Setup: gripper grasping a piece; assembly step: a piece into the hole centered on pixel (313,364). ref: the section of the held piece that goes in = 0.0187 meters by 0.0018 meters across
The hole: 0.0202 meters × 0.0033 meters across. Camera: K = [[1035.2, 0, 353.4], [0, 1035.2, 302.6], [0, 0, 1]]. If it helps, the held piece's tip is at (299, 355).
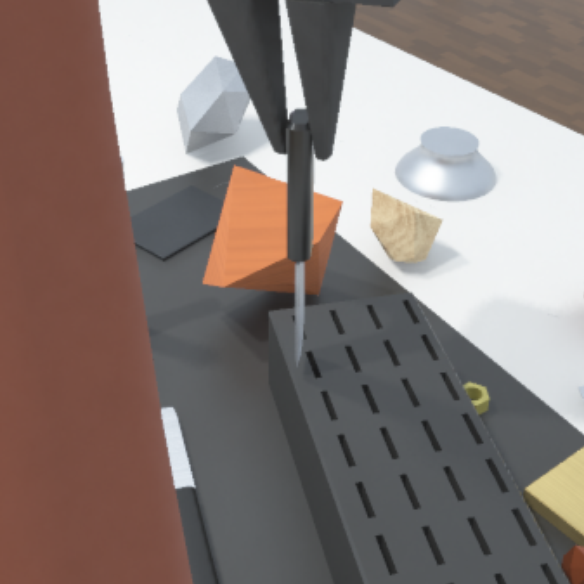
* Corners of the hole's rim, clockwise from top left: (305, 351), (311, 350), (322, 377), (315, 378)
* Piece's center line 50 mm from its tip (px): (299, 269)
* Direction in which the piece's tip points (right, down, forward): [-0.04, 0.80, 0.59]
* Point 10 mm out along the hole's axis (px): (314, 348)
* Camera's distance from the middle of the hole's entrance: 50.5 cm
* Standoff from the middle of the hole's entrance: 6.2 mm
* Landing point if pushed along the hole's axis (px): (299, 364)
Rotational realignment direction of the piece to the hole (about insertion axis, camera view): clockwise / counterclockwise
counterclockwise
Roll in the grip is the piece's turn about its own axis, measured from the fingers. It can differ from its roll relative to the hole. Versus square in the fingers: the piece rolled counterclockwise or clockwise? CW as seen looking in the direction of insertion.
Counterclockwise
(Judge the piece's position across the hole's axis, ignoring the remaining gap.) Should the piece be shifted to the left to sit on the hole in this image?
No
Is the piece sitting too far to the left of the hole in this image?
Yes
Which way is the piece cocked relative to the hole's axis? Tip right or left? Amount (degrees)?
Right, 0.8°
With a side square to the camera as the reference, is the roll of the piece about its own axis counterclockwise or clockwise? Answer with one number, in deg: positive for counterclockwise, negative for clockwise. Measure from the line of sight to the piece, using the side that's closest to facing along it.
-6.5
